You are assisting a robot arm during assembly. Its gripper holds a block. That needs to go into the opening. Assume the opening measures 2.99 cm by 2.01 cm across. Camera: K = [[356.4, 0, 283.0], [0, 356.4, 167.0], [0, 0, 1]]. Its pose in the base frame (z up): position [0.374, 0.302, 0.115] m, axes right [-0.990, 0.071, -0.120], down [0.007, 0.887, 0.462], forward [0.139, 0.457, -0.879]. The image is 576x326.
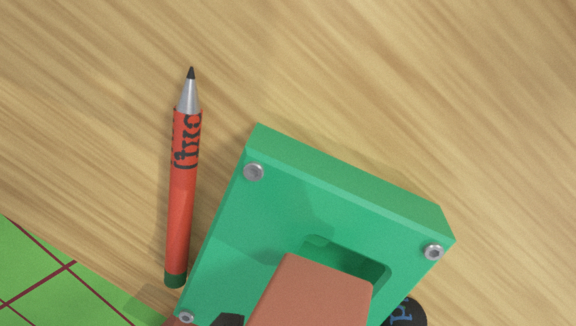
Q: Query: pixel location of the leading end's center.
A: x=322, y=288
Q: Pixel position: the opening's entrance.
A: x=335, y=273
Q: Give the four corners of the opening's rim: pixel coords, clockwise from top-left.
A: x=309, y=236, x=389, y=270, x=359, y=307, x=284, y=275
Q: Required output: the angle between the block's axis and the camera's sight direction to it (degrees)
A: 45°
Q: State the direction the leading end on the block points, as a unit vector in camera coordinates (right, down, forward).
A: [0.34, -0.41, 0.85]
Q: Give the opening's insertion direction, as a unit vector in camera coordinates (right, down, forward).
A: [0.12, -0.46, 0.88]
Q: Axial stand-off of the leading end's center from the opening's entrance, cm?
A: 1.1 cm
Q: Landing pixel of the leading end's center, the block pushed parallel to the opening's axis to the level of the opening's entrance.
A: x=322, y=264
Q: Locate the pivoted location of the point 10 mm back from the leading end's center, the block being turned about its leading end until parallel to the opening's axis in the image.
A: x=321, y=314
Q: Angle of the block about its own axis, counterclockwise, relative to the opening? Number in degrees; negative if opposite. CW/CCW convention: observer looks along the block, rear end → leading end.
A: 15
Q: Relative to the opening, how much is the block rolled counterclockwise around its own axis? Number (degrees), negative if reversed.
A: 15
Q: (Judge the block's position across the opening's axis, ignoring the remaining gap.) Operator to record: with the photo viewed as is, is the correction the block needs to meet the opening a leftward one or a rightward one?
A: Rightward
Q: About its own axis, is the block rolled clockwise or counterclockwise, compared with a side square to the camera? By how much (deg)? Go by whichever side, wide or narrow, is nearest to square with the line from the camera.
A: Counterclockwise, 3°
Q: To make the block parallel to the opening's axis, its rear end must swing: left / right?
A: Right
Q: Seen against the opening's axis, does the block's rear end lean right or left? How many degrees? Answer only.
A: Left, 13°
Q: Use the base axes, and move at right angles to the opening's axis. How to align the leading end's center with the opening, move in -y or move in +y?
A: +y
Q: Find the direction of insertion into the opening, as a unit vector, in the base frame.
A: [0.00, 0.00, -1.00]
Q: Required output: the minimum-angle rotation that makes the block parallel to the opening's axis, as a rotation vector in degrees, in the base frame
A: [-3, -13, 0]
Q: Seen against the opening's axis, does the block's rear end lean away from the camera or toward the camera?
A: Toward
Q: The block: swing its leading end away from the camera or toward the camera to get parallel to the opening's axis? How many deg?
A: Toward, 3°
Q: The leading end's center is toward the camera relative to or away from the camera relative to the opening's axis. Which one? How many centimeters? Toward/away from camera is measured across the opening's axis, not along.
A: Toward, 0.4 cm
